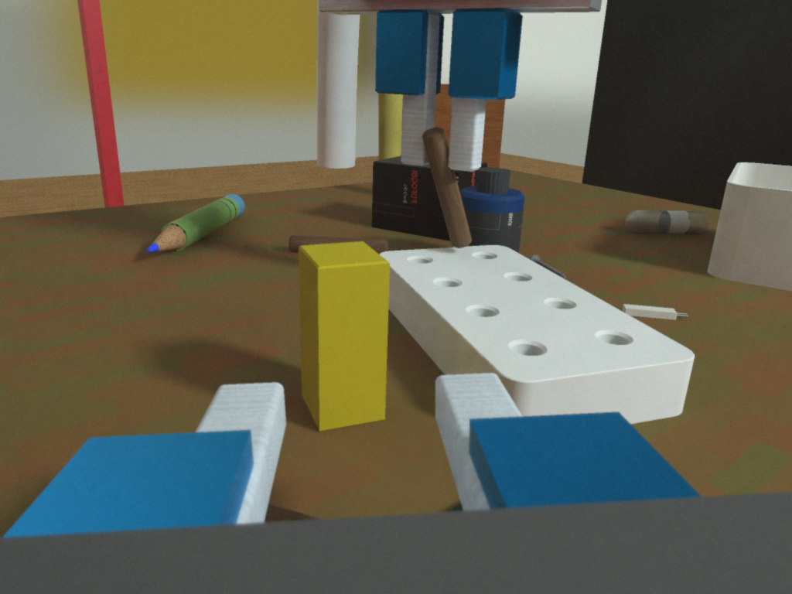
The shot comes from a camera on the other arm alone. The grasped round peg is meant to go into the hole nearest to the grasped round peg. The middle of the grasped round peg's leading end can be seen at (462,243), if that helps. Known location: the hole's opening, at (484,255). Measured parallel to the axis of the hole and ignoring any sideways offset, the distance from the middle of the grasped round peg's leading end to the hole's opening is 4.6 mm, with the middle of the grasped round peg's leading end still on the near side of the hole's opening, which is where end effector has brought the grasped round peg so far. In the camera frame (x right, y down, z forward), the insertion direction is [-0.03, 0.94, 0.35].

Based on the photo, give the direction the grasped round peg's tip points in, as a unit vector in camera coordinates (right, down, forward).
[0.28, 0.82, 0.50]
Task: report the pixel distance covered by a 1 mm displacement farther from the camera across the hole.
0.5
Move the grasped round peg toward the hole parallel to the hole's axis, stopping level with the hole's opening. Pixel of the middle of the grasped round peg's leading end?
(461,252)
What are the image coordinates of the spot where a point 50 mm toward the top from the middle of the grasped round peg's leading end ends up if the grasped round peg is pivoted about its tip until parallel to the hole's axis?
(469,143)
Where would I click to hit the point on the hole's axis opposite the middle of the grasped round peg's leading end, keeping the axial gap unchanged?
(485,246)
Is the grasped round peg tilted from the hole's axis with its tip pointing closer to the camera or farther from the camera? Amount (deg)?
farther, 13.5°
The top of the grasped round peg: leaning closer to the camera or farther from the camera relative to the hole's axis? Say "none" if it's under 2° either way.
closer
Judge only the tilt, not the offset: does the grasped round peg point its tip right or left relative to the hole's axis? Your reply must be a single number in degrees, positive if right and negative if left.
+16.6
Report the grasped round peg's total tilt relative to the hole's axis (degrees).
21.3°
